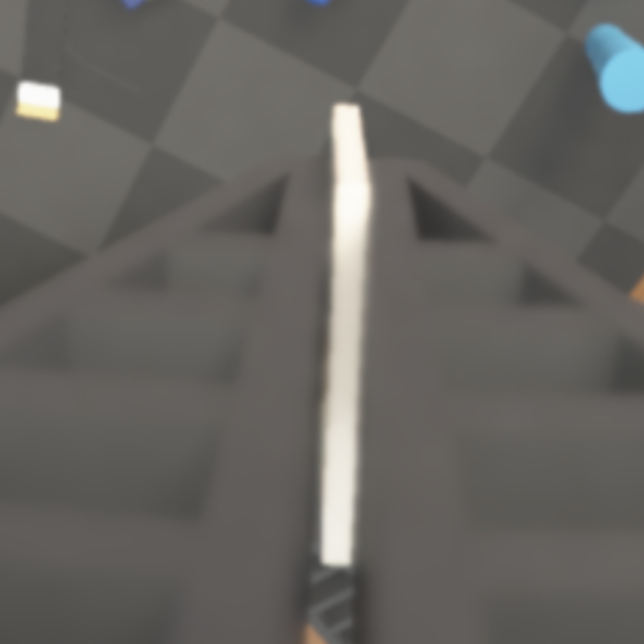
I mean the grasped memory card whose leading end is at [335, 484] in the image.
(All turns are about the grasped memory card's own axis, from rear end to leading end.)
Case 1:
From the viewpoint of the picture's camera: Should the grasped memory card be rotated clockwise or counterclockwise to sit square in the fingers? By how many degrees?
clockwise, 2°
